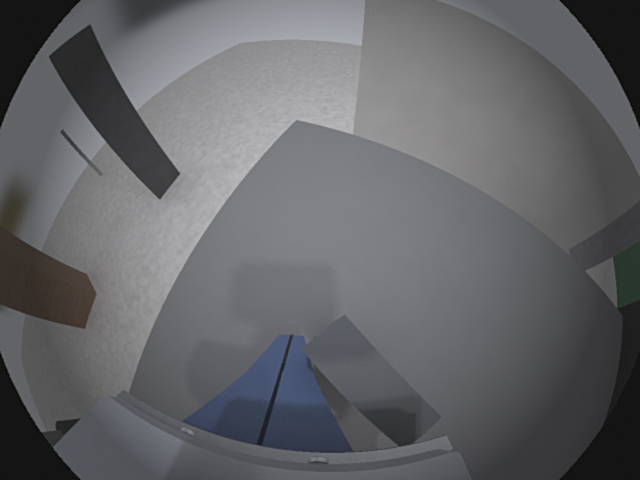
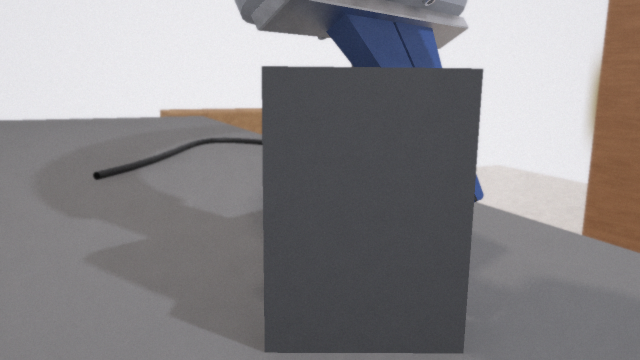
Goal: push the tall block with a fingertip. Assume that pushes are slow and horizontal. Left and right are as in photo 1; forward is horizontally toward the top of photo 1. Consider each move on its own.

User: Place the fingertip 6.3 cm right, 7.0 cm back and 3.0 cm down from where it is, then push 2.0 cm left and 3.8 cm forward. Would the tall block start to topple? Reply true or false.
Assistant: false

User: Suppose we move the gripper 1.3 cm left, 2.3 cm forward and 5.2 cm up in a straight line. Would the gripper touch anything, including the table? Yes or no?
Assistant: No

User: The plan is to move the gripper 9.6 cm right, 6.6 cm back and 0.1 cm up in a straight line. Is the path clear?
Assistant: No
